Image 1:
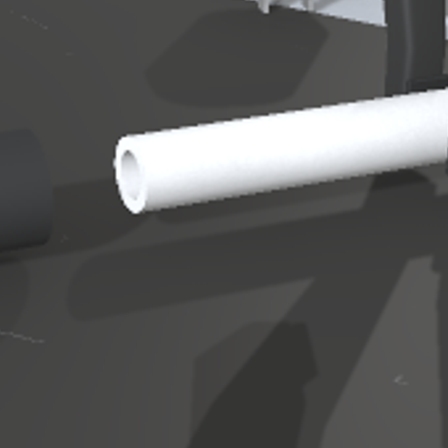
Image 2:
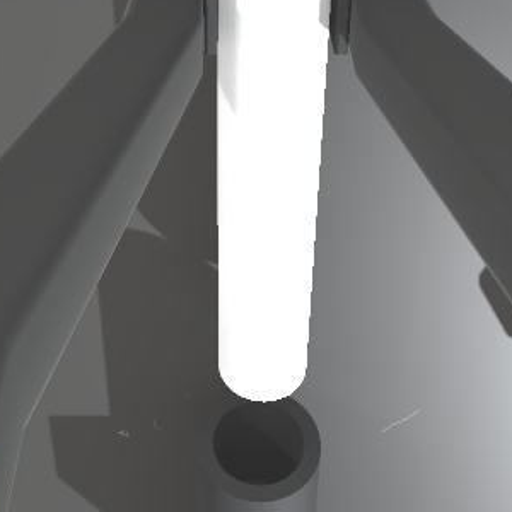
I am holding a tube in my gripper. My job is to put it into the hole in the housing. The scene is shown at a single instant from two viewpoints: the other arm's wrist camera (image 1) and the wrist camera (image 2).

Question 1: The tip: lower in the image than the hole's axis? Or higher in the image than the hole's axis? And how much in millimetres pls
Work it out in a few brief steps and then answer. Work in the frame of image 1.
Tip at (130,174), hole at (32,186)
Gap along the axis ≈ 19.2 mm
Pushed straight in, it lands at (32,190)
Its miss has a component of 3.5 px toward the bottom of the picture
Scale that way ≈ 5.58 px/mm
Offset = 3.5 / 5.58 = 0.6 mm
Answer: lower, 0.6 mm
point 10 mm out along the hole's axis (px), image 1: (83,178)
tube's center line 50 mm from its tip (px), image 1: (366,137)
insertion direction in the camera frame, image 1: [-0.94, 0.16, -0.30]
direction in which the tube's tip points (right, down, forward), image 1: [-0.94, 0.16, -0.30]
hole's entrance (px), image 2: (258,441)
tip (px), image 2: (262,363)
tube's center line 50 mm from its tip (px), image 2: (270,112)
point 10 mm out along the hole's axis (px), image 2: (259,403)
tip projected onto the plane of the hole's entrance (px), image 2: (259,438)
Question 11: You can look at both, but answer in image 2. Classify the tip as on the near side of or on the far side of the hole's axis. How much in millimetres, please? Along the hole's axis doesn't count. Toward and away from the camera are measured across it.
far side, 0.6 mm
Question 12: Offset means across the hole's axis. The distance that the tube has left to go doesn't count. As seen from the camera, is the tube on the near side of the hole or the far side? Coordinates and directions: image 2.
far
